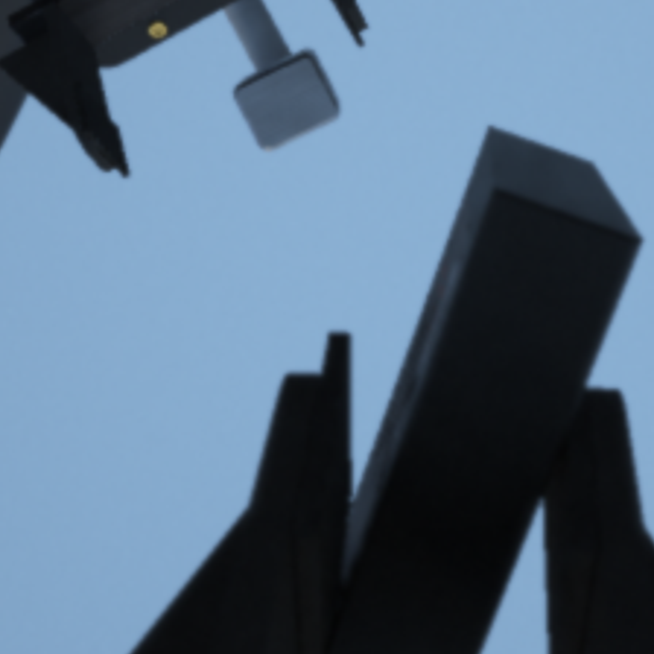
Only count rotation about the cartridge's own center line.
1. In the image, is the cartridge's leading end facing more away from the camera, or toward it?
away
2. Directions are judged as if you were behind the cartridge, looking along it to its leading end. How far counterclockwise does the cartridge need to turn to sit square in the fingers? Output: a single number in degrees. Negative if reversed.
17
